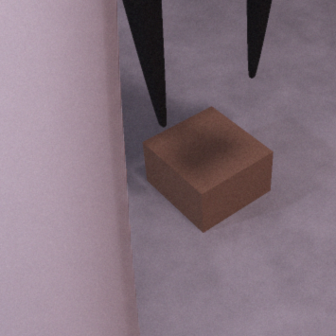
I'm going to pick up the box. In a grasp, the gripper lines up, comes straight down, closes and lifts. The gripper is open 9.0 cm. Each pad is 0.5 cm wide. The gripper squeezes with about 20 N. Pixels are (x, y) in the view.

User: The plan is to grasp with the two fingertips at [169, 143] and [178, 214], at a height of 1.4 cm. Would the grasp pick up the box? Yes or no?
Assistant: No
